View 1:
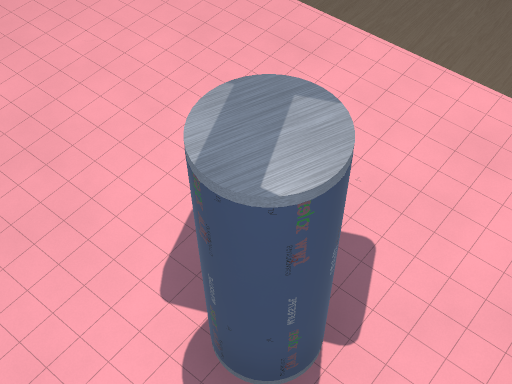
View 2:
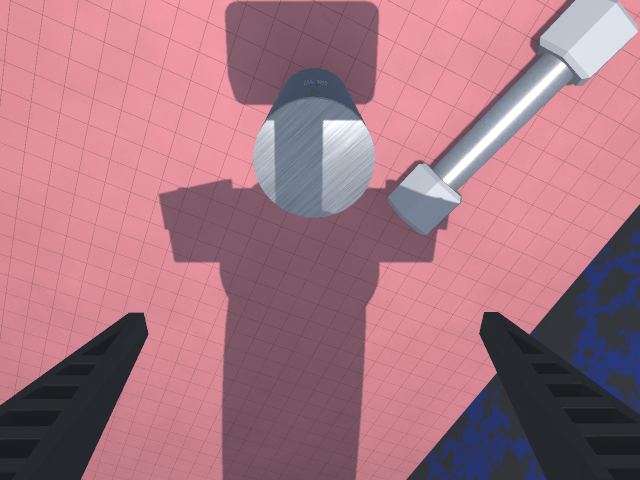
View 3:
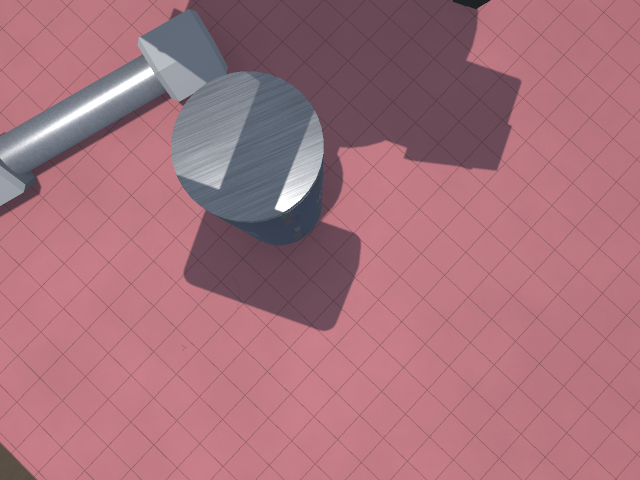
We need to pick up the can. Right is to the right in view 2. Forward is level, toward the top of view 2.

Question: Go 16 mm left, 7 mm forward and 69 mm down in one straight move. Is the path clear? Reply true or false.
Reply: true
